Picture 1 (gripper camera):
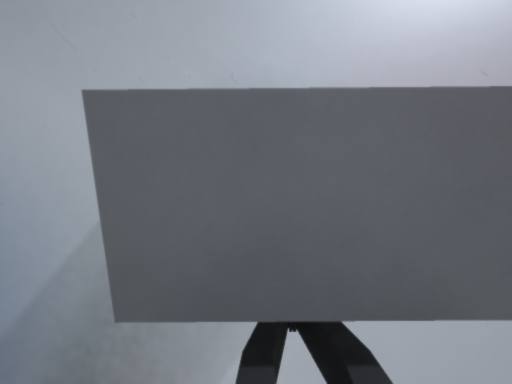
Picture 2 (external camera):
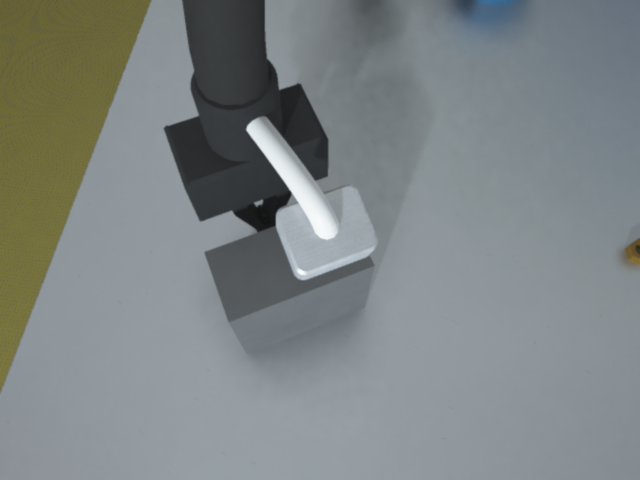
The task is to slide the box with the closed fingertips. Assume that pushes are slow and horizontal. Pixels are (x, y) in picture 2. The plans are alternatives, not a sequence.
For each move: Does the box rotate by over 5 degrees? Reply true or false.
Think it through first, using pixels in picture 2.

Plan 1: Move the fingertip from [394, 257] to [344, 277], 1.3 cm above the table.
Center of mass: [292, 282]
The line of the push goes through the center of mass.
That leaves almost no lever to turn it.
Answer: false

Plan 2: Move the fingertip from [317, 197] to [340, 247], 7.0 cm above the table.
Center of mass: [292, 282]
Looking along the push, its line passes 4.2 cm left of the center of mass.
Pushing on the left turns it clockwise.
Answer: true

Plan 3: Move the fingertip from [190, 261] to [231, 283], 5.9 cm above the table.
Center of mass: [292, 282]
Looking along the push, its line passes 2.6 cm right of the center of mass.
Pushing on the right turns it counterclockwise.
Answer: true

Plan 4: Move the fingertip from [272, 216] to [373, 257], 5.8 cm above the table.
Center of mass: [292, 282]
Looking along the push, its line passes 4.1 cm left of the center of mass.
Pushing on the left turns it clockwise.
Answer: true
